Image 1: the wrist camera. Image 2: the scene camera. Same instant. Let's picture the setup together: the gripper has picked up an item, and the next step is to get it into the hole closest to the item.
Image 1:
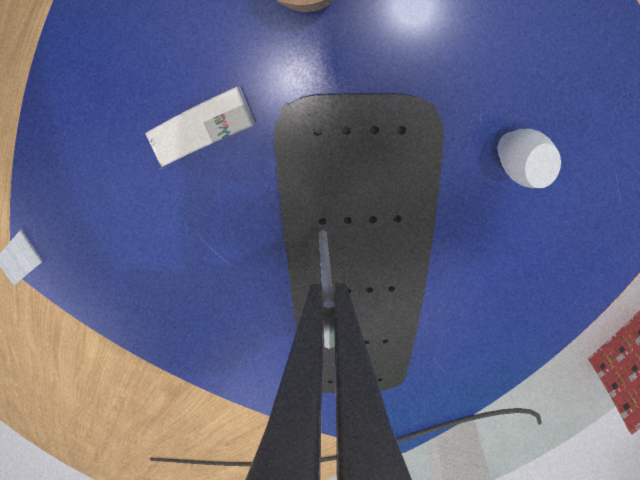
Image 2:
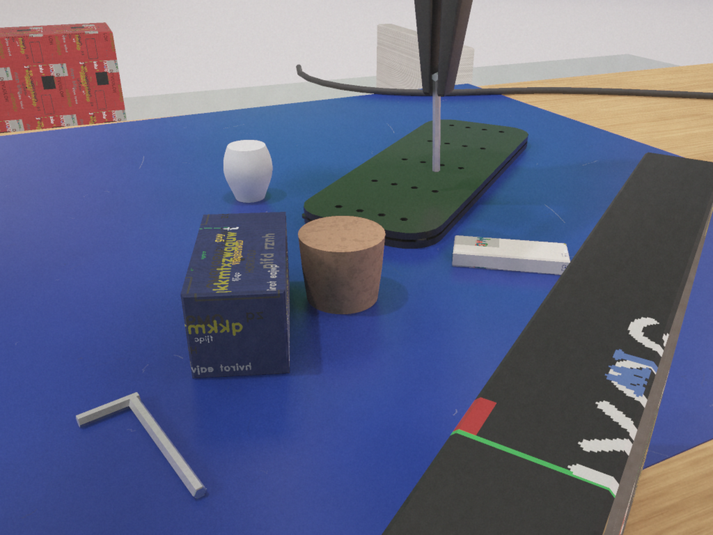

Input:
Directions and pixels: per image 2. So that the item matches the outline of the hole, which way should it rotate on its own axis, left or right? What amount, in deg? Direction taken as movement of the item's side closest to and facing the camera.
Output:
Can't tell exactly from this view: probably between 17 degrees left and 13 degrees right. I'd look again from closer, or from another side.
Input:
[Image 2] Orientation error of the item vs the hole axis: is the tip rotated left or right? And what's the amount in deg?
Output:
3 degrees right
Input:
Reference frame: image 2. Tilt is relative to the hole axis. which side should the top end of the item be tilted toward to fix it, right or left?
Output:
right
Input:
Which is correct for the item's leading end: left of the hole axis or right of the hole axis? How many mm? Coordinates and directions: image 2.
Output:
0 mm
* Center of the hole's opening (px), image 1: (322, 221)
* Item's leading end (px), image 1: (322, 233)
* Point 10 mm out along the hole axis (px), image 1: (321, 232)
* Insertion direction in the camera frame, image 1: [0.02, -0.50, 0.86]
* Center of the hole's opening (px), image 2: (435, 191)
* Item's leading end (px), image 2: (436, 171)
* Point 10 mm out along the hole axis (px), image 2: (436, 171)
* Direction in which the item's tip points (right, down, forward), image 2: [0.05, 0.89, 0.45]
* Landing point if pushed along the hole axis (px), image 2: (435, 190)
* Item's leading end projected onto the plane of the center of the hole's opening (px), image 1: (322, 222)
